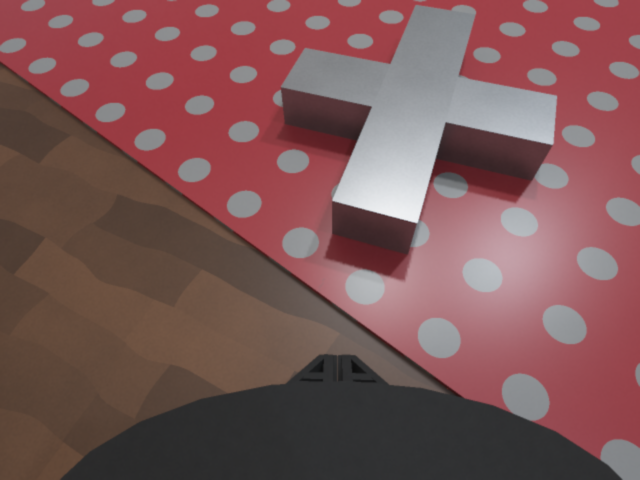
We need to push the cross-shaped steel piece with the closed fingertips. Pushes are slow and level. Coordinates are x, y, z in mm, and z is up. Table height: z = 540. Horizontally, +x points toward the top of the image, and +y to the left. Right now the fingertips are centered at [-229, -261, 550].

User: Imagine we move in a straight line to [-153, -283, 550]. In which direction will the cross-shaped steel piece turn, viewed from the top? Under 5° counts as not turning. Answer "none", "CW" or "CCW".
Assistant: none

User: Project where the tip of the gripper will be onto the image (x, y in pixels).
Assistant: [395, 150]
